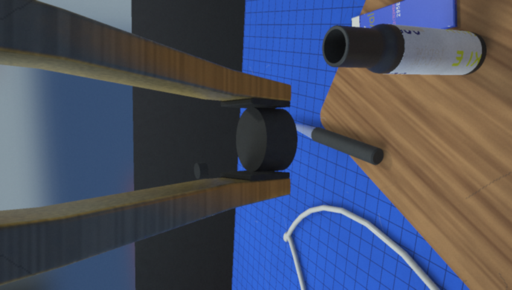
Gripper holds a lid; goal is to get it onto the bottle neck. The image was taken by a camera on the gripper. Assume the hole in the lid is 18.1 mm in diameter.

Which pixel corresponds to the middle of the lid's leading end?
(280, 139)

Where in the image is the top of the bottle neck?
(334, 46)

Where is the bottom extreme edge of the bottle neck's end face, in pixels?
(334, 67)

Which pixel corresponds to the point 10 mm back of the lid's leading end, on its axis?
(254, 139)

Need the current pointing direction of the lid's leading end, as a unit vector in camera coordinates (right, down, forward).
[0.87, 0.00, 0.49]

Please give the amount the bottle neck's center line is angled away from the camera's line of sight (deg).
50 degrees

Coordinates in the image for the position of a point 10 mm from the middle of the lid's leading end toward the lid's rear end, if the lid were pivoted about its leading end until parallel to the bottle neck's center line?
(254, 141)

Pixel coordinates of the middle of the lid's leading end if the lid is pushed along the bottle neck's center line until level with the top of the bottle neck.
(372, 132)

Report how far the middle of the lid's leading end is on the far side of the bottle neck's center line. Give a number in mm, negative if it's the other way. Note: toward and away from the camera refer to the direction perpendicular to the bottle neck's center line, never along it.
-23.0

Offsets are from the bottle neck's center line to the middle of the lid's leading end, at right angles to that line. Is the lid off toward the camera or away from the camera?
toward the camera

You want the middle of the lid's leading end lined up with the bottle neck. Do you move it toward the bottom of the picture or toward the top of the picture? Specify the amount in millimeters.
Up, 34.1 mm

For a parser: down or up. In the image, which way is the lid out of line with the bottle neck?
down

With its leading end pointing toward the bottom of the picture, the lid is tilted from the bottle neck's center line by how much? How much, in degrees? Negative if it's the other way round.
+4

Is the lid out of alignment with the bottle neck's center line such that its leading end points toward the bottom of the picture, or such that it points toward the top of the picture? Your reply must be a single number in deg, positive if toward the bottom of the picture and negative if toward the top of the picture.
+4

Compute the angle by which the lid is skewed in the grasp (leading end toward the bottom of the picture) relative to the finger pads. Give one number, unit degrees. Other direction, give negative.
0
